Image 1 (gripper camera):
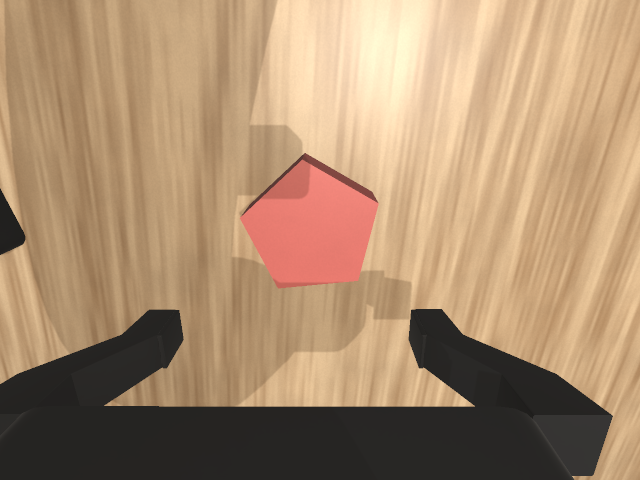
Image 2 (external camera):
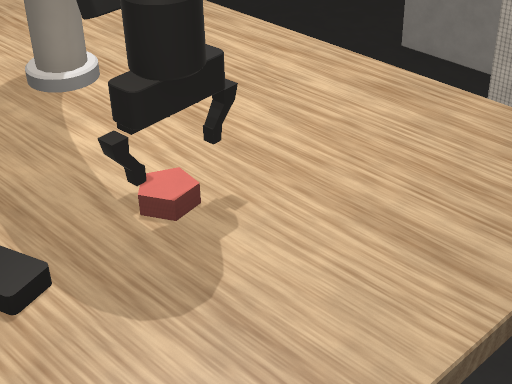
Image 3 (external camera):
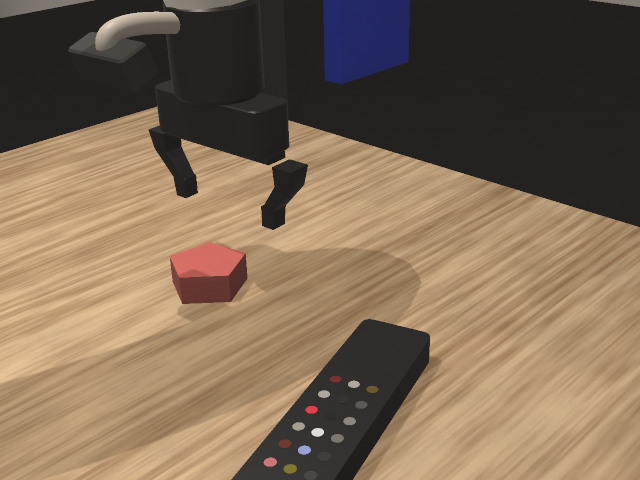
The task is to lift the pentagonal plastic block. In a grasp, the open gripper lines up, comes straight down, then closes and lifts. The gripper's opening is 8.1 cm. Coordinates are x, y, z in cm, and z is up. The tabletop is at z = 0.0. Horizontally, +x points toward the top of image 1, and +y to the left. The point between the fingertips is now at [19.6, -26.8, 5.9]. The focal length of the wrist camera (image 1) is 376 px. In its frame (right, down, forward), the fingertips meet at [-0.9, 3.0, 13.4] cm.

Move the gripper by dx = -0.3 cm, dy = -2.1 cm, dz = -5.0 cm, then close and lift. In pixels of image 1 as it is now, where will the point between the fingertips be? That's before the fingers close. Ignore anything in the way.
[346, 274]

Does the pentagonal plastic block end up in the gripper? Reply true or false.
false

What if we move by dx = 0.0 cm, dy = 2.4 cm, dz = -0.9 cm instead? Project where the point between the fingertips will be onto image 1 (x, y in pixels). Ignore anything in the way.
[232, 310]

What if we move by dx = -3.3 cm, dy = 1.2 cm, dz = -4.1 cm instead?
[278, 338]

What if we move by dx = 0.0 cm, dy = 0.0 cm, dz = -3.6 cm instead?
[300, 280]

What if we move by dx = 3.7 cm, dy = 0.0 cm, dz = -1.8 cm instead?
[296, 210]

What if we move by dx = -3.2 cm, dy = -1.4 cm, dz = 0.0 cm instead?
[333, 397]

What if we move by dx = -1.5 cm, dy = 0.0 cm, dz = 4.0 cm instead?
[285, 455]
